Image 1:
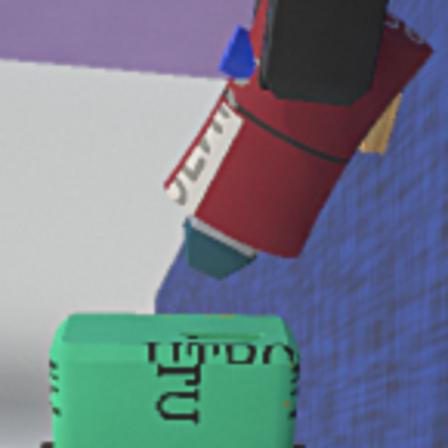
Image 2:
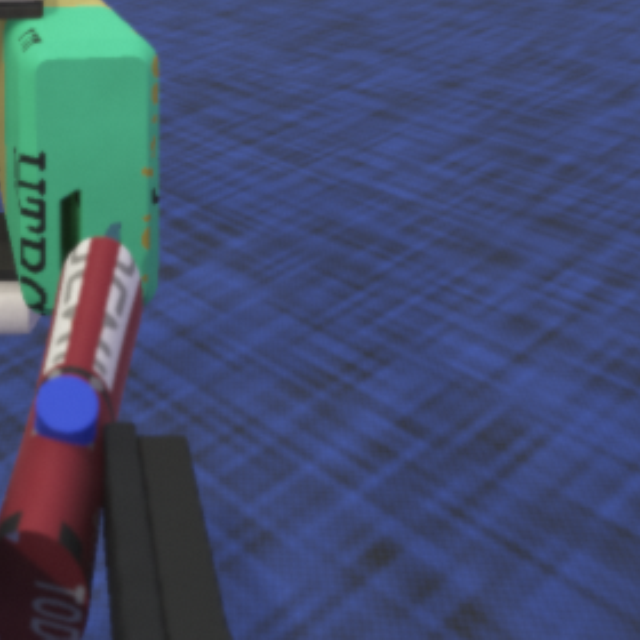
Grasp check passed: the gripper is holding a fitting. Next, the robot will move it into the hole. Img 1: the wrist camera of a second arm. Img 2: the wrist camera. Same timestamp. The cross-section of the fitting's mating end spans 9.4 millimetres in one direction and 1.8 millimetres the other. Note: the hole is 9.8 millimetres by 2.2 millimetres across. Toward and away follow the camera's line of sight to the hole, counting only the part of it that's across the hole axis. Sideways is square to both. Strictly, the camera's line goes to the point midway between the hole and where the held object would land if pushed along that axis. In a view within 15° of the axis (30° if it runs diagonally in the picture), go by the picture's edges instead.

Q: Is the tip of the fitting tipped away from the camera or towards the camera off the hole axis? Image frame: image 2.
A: Towards

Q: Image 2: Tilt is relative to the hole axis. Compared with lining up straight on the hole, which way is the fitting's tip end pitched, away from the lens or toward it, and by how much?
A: Toward the lens, 17°

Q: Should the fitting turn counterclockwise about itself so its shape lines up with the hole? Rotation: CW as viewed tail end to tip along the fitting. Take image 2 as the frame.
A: Yes

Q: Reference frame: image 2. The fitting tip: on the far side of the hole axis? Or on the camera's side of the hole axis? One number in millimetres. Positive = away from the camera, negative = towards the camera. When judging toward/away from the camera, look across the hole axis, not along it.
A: -1.0

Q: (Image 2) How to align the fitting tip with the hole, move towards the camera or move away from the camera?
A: Away

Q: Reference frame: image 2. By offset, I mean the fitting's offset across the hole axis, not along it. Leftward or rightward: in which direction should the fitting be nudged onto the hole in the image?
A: Leftward

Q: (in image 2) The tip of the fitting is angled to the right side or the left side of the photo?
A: It is angled to the right side.

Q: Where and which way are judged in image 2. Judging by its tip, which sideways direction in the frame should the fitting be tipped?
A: Left

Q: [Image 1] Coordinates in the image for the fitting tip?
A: [203, 270]

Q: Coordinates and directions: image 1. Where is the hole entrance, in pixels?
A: [222, 335]

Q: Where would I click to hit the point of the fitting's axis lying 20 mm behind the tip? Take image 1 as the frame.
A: [287, 127]

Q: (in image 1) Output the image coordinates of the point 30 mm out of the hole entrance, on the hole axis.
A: [231, 59]

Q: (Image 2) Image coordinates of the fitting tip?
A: [113, 240]

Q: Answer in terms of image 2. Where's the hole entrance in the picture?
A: [71, 236]

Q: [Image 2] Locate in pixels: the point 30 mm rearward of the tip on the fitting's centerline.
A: [44, 549]

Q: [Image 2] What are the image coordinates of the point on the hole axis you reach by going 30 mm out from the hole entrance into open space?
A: [128, 395]

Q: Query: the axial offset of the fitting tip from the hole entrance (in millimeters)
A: 6.9 mm

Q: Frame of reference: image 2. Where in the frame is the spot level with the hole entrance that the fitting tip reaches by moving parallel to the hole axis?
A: [101, 214]

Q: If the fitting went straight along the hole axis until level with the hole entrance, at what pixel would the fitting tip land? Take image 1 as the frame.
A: [202, 326]

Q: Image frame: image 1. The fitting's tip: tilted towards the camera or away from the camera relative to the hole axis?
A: Away

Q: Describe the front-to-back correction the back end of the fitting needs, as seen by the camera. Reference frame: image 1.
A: Leaning away from the camera
